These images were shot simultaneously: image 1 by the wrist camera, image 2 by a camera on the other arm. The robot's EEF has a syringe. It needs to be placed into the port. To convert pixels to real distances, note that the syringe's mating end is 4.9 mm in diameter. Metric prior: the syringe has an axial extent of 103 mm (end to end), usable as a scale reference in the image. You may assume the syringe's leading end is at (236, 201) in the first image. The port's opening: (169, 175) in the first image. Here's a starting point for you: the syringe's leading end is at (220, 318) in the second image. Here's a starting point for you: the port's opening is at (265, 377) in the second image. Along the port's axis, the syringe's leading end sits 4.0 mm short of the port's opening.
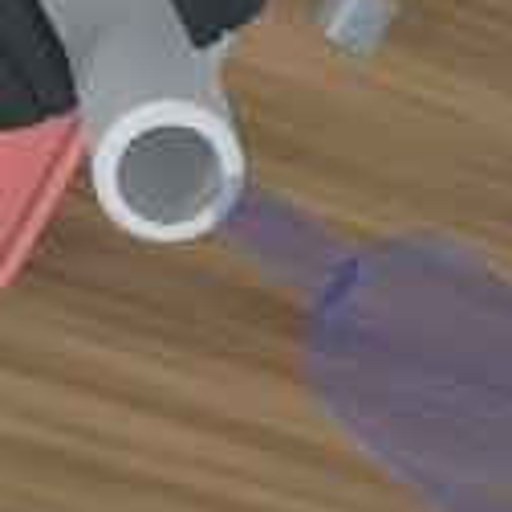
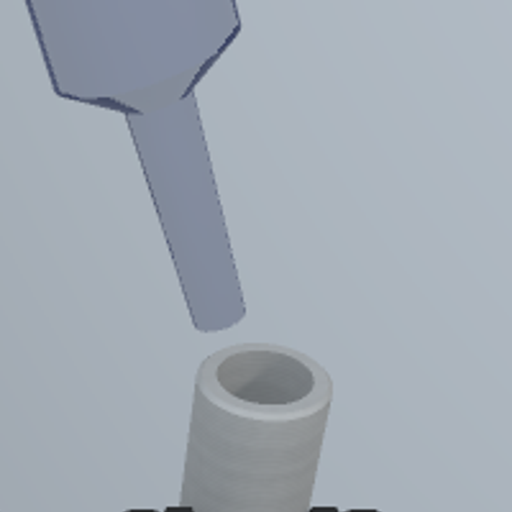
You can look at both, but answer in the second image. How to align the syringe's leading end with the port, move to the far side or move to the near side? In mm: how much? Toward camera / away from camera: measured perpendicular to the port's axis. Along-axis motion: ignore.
0.9 mm to the near side
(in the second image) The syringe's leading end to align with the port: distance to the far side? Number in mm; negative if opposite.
-0.9
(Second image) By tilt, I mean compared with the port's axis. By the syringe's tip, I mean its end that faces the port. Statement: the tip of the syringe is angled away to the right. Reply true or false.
true
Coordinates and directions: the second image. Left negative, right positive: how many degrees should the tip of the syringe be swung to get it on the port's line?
-21°
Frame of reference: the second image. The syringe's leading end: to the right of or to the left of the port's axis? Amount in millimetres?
3.9 mm left
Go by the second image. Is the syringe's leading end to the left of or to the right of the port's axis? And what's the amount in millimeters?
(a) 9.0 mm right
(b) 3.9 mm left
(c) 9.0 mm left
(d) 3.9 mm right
b
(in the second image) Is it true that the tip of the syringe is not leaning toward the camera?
No
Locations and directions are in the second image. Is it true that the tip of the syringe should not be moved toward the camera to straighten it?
Yes
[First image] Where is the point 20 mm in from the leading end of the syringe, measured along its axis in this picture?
(394, 329)
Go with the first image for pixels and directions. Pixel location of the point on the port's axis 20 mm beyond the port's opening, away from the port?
(205, 322)
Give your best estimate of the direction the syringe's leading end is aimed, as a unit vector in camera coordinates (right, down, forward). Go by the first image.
[-0.55, -0.55, 0.63]
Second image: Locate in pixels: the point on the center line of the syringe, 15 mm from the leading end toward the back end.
(166, 128)
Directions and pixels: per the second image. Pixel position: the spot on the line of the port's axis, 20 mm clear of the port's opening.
(307, 124)
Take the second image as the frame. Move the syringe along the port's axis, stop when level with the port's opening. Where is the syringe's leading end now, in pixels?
(213, 363)
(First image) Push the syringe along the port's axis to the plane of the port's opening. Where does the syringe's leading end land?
(228, 174)
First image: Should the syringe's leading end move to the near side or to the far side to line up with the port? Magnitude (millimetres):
1.0 mm to the near side
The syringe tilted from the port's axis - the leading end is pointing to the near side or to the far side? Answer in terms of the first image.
Near side
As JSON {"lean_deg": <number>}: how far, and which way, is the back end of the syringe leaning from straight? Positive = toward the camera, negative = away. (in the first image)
{"lean_deg": -4}
